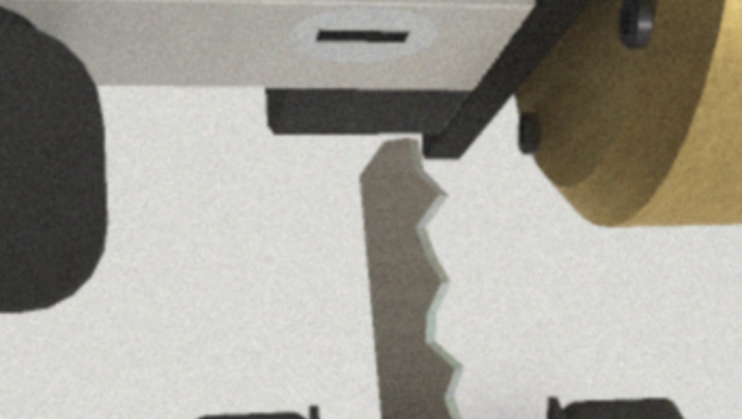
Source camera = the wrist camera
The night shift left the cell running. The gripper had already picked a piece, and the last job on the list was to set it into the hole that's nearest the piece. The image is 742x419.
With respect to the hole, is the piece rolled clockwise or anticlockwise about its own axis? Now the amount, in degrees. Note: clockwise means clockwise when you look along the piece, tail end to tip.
34° anticlockwise
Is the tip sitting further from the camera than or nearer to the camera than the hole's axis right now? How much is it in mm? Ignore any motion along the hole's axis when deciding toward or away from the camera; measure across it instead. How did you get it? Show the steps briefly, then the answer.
Tip at (401, 140), hole at (362, 35)
Gap along the axis ≈ 9.8 mm
Pushed straight in, it lands at (397, 41)
Its miss has a component of 7.7 px further from the camera
Scale that way ≈ 3.72 px/mm
Offset = 7.7 / 3.72 = 2.1 mm
Answer: 2.1 mm further
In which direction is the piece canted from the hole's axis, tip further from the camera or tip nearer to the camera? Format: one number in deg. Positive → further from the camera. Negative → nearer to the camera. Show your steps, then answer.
If it were straight, the piece would be seen about 74° from end-on
It's seen about 83° from end-on
Its tail end leans 83 - 74 = 9° further from the camera, so its tip points nearer to the camera
Answer: -9
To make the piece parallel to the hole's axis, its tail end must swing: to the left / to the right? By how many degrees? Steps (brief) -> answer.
Tip at (401, 140)
20 mm back along its center line: (418, 342)
If it were straight, that would be at (408, 341)
The difference has a component of 9.8 px to the right
At about 9.97 px/mm, that's 9.8 / 9.97 = 1.0 mm
Its tail end leans asin(1.0 / 20) = 3° that way, so its tip points to the left
Answer: 3° left
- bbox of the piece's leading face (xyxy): [383, 137, 418, 142]
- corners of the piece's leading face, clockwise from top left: (383, 140), (407, 137), (418, 139), (394, 142)
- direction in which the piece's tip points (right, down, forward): [-0.09, -0.98, -0.15]
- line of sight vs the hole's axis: 70°
